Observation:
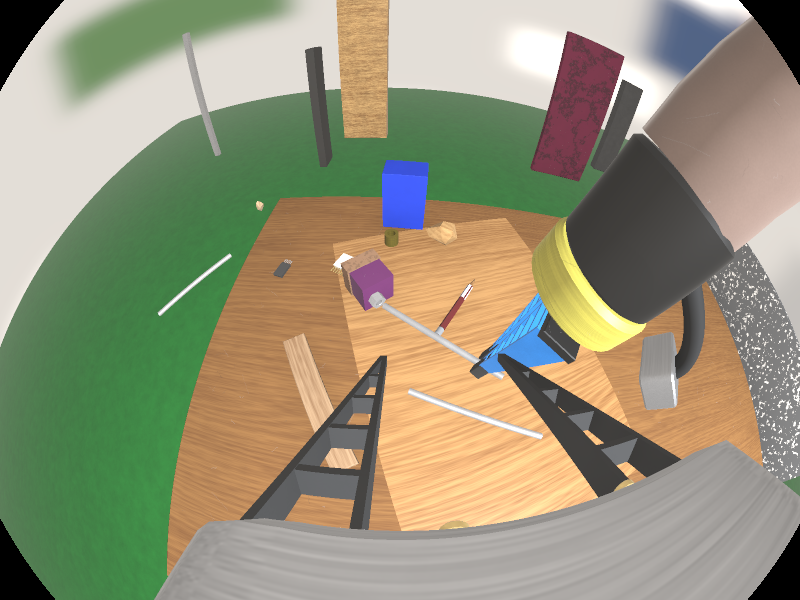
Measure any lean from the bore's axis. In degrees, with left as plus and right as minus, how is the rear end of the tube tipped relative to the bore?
-18°

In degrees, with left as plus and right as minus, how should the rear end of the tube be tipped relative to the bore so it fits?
+18°

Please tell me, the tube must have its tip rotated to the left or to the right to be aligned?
To the right.

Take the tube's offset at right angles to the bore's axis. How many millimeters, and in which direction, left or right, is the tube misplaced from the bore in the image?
2.2 mm, right

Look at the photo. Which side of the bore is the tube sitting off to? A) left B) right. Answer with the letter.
B
